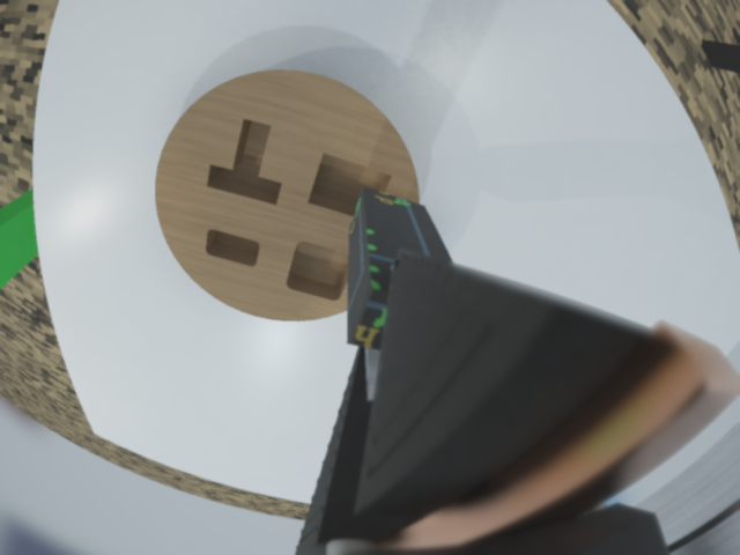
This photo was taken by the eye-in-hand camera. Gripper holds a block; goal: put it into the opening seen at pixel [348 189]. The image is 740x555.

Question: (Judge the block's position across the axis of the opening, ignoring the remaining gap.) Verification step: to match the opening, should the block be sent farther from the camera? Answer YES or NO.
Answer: NO

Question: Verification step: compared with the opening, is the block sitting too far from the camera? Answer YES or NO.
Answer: YES

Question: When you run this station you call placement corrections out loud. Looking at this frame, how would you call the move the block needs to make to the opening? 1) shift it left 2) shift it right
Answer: 1

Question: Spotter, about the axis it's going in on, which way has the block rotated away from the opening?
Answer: Counterclockwise

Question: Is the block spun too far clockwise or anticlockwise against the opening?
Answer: anticlockwise

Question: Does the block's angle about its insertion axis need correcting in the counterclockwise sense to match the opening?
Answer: No.
